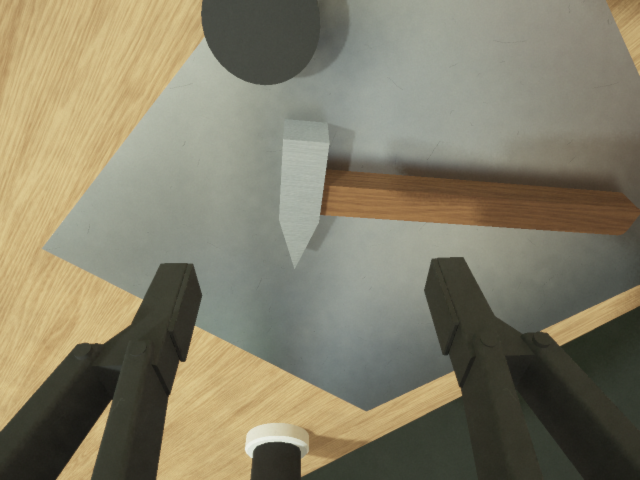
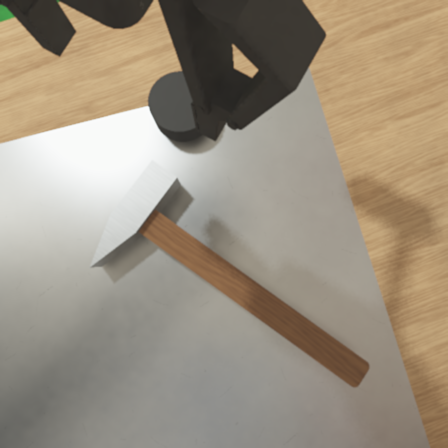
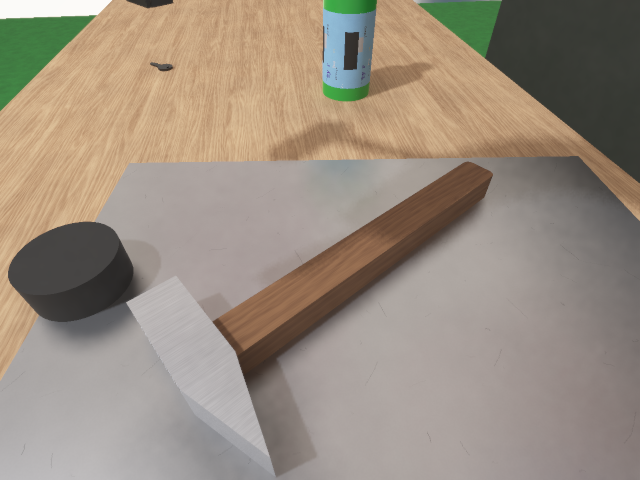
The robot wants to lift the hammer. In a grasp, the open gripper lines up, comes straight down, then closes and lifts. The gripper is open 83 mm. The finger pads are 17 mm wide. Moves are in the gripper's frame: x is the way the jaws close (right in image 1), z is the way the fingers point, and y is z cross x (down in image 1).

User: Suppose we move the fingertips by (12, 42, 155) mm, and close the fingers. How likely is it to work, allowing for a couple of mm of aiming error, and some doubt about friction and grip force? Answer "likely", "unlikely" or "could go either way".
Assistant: likely

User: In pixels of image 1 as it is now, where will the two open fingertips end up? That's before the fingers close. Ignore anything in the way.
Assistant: (269, 162) and (385, 160)
